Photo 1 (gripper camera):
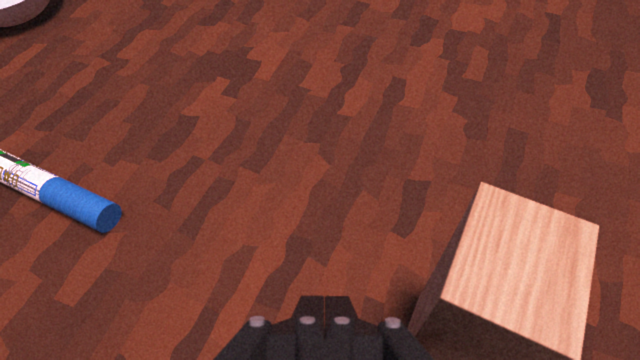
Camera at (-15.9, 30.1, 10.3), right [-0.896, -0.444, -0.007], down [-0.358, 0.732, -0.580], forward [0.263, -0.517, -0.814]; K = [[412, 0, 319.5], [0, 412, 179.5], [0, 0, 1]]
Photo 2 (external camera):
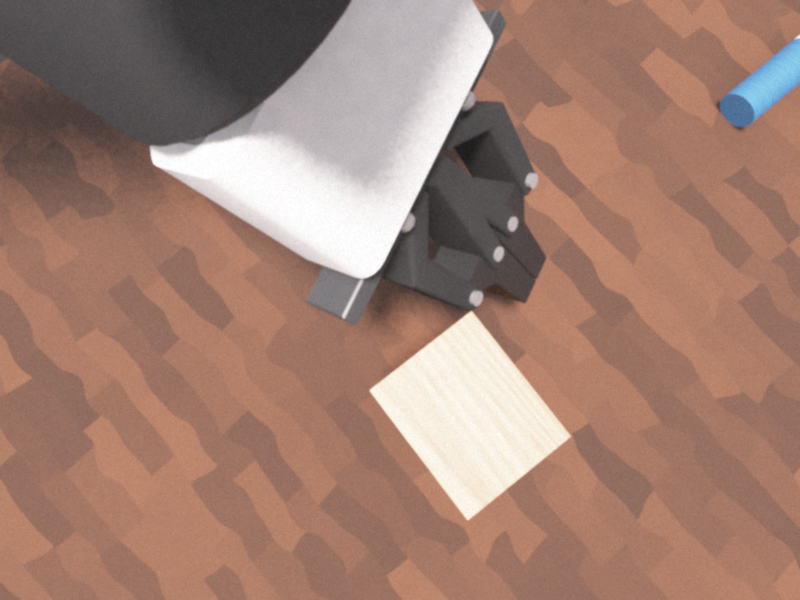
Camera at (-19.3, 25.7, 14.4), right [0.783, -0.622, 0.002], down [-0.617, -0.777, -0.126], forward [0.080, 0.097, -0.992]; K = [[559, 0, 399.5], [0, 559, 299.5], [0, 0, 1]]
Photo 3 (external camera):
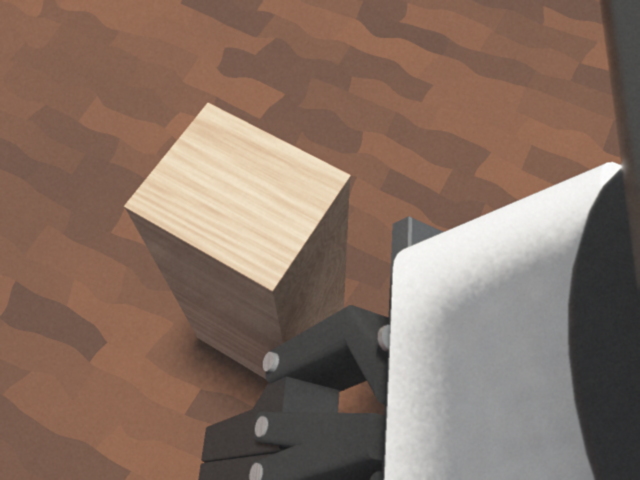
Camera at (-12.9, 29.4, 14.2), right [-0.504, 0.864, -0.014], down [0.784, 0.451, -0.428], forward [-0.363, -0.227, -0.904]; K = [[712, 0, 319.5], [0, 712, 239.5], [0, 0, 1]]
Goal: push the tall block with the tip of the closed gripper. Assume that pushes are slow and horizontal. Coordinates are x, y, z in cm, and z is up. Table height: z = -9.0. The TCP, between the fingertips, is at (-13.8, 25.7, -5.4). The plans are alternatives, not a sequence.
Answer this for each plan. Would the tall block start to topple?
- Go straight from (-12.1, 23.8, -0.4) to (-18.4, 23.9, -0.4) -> Yes.
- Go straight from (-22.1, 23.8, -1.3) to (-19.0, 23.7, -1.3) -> Yes.
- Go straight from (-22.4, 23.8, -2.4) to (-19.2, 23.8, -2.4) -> Yes.
